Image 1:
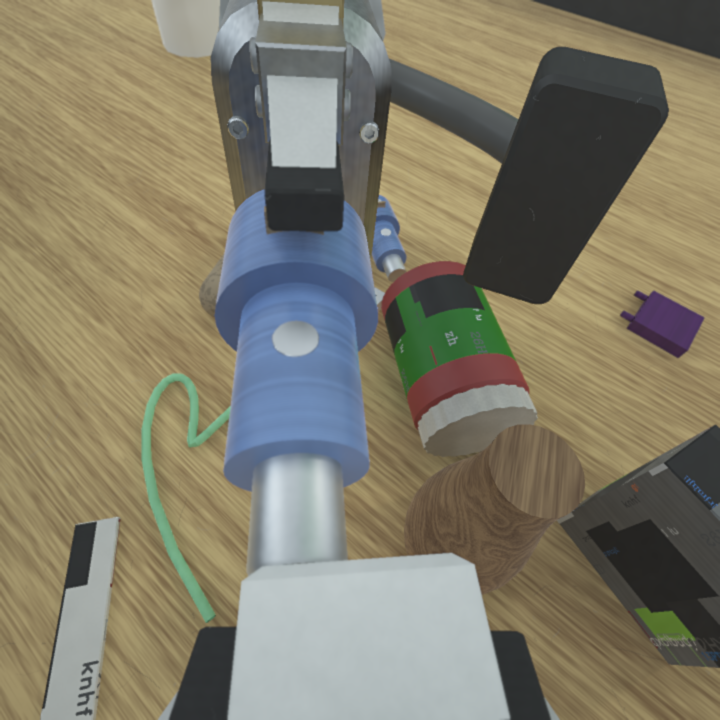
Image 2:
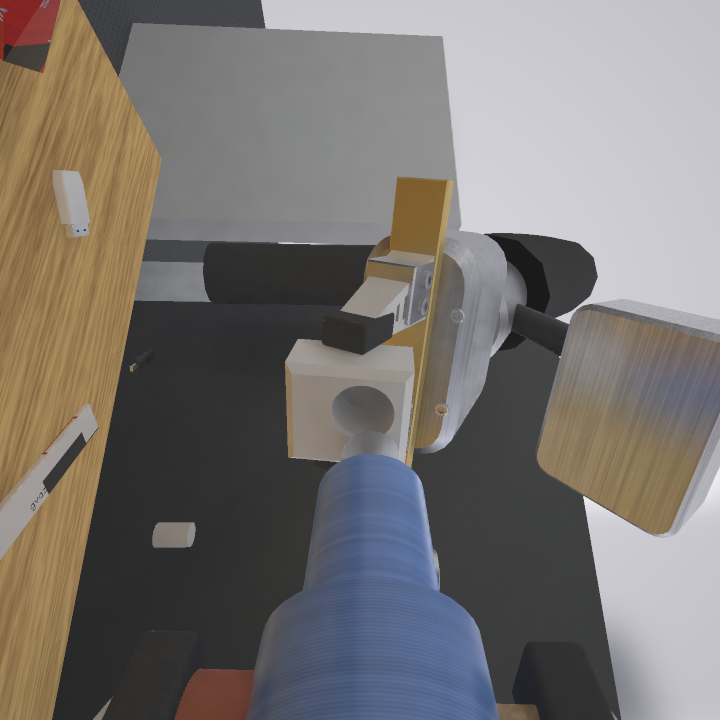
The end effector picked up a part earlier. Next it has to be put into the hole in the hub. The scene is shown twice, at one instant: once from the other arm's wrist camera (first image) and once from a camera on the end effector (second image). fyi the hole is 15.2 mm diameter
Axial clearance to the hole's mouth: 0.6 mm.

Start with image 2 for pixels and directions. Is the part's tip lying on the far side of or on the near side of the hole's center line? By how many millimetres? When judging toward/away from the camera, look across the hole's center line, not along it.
11 mm to the far side
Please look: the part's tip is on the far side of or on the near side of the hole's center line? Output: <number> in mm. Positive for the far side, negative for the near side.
11
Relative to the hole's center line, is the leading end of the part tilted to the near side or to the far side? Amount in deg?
1 degree to the near side
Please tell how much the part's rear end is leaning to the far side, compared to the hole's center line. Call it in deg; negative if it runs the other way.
1
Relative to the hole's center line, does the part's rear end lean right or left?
Right
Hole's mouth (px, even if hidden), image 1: (374, 577)
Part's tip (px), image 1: (298, 573)
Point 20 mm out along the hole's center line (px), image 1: (363, 449)
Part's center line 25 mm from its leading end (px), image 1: (298, 412)
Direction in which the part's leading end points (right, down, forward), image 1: [0.09, 0.79, -0.61]
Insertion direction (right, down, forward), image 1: [0.07, 0.75, -0.66]
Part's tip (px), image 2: (370, 452)
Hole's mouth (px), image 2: (362, 413)
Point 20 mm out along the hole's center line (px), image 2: (354, 470)
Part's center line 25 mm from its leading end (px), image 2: (370, 536)
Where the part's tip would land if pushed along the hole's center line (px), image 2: (370, 451)
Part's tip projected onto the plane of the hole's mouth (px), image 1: (297, 578)
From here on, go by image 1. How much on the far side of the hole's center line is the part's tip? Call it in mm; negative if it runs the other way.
-3
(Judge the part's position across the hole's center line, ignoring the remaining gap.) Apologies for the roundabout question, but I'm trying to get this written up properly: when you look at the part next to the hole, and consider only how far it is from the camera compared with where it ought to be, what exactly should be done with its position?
Move it farther from the camera
